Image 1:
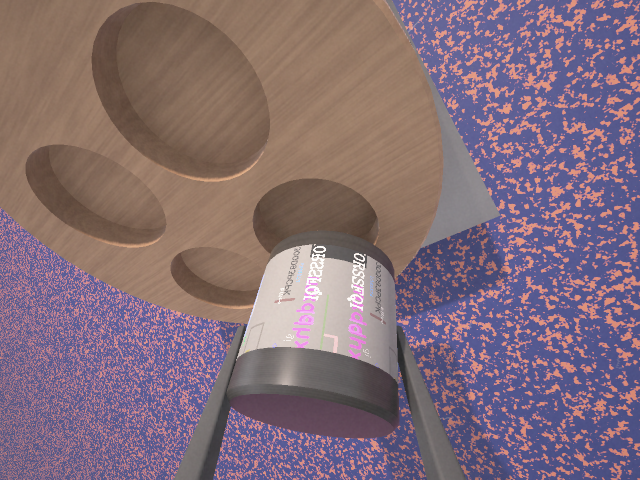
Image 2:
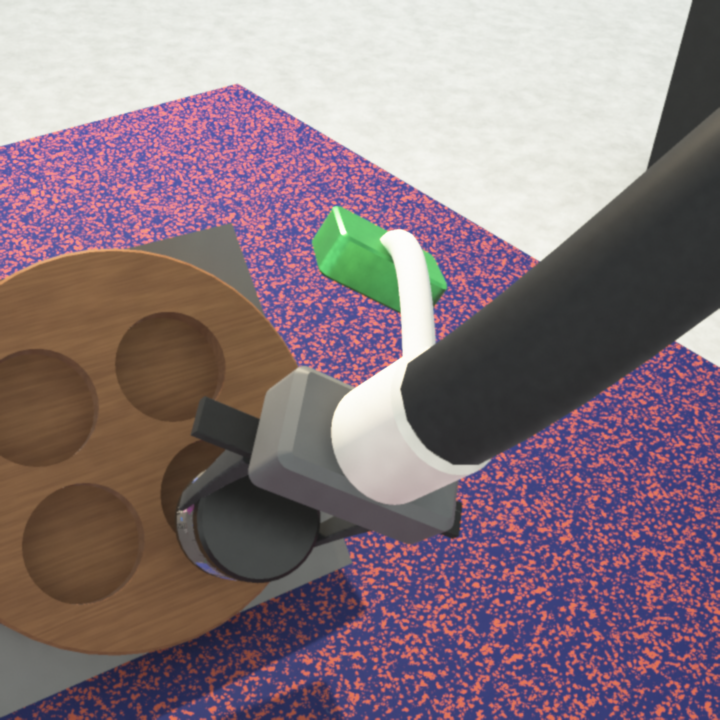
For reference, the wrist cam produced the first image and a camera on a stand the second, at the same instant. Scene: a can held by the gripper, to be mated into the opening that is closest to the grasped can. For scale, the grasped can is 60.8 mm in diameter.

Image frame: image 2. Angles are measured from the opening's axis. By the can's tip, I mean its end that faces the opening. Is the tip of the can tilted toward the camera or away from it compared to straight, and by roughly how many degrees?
Away from the camera, 4°
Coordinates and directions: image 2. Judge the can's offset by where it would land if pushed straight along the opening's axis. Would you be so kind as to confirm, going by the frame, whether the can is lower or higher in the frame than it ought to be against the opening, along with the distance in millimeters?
Lower, 15.4 mm
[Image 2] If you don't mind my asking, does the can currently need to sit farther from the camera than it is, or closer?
closer
